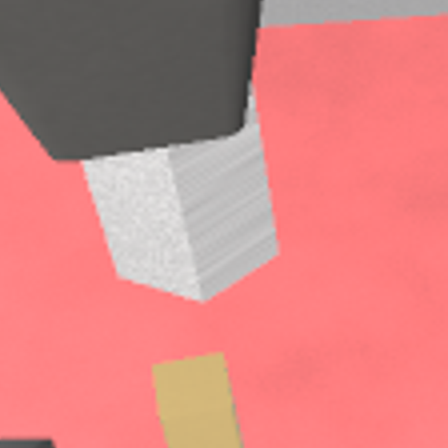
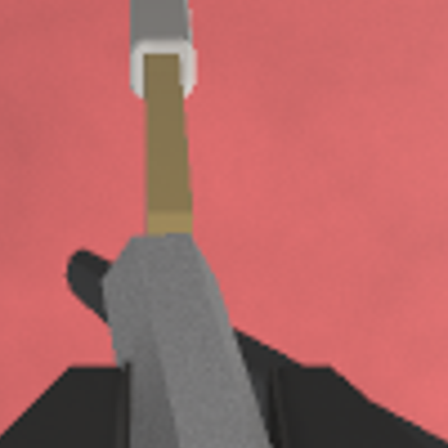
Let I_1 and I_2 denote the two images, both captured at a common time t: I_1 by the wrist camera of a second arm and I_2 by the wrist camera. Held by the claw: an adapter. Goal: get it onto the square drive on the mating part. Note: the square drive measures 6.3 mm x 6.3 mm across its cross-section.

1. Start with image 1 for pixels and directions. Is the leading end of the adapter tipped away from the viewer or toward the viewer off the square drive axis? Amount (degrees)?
6.7° away

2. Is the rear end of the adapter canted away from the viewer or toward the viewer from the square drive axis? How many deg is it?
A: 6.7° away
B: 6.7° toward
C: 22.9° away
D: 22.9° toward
B

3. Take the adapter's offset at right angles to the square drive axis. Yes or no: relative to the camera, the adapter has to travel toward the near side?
Yes

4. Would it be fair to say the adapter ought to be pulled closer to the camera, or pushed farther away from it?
pulled

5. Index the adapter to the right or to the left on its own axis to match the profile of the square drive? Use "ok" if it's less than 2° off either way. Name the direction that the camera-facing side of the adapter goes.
Left
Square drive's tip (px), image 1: (192, 385)
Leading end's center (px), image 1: (195, 231)
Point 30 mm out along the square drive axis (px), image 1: (123, 115)
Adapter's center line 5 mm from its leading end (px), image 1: (185, 190)
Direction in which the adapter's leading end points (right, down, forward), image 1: [0.00, 0.50, 0.86]
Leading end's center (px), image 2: (158, 278)
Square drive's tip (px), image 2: (170, 233)
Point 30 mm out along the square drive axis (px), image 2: (177, 368)
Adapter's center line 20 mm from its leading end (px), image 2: (183, 377)
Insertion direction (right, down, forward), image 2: [0.00, -0.25, 0.97]
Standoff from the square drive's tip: 16.2 mm
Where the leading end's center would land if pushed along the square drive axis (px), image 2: (156, 213)
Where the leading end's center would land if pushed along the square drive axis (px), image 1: (224, 363)
